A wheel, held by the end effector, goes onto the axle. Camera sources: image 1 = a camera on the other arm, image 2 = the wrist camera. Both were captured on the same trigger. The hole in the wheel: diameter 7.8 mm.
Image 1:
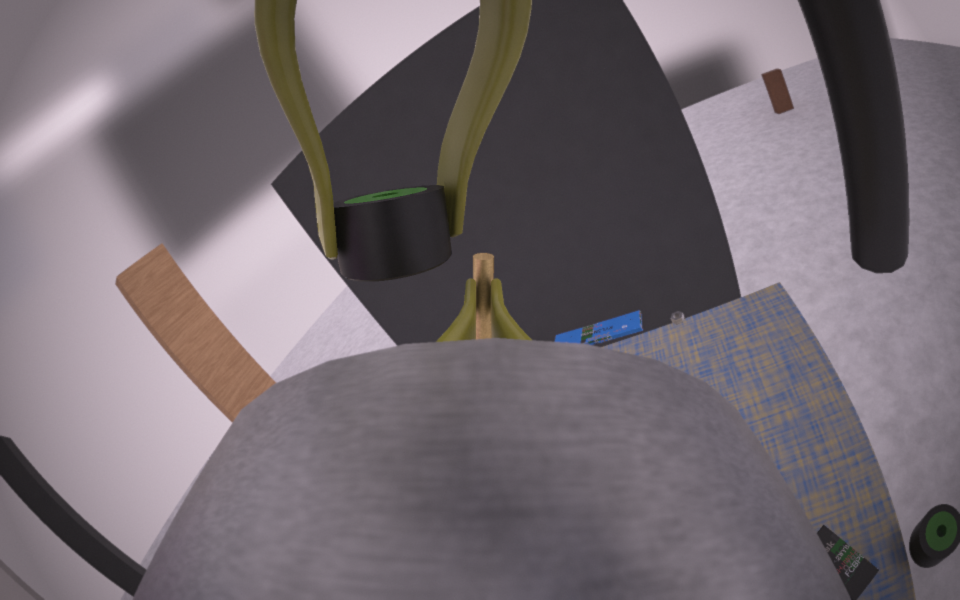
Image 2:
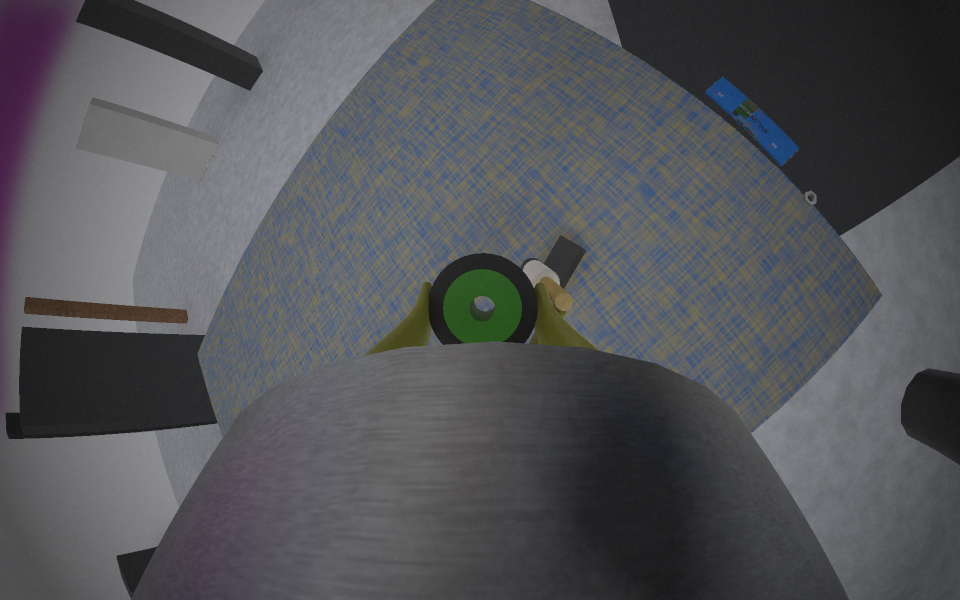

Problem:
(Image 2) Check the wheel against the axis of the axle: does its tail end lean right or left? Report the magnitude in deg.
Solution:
left, 3°

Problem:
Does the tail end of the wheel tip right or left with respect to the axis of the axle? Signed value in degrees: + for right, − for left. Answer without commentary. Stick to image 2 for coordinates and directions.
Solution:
-3

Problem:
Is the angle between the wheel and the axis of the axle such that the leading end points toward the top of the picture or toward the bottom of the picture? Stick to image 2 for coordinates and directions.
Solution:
down

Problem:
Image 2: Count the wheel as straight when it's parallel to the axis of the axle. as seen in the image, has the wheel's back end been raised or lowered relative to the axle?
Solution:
it's been raised.

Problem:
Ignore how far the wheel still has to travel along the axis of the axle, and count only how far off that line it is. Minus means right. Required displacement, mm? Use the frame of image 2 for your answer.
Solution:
-29.3 mm

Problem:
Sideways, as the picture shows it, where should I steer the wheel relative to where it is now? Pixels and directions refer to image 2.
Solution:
Further right

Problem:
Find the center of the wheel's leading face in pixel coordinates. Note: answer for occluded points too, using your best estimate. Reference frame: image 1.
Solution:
[396, 262]

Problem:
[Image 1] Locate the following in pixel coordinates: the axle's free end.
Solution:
[483, 256]

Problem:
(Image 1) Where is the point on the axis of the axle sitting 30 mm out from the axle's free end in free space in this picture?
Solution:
[483, 164]

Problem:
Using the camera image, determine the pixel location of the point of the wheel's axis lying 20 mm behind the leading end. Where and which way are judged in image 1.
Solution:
[385, 195]

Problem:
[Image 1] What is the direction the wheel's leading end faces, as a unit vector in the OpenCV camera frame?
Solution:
[0.10, 0.92, 0.39]

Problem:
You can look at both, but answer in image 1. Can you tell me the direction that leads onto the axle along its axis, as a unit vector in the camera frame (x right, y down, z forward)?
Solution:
[0.00, 0.90, 0.44]

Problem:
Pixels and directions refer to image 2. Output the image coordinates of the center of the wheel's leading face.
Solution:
[485, 300]

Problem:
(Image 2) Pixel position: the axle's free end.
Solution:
[564, 301]

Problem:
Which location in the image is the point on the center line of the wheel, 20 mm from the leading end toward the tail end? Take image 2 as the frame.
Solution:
[482, 308]

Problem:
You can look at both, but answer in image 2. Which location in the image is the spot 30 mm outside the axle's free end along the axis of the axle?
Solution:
[585, 324]

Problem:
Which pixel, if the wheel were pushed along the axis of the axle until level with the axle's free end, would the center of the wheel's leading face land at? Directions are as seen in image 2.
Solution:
[485, 298]

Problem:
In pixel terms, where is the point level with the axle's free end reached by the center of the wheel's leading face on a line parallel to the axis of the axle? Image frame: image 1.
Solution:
[397, 272]

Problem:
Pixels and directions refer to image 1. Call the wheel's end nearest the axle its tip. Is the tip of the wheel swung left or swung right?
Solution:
It's swung right.
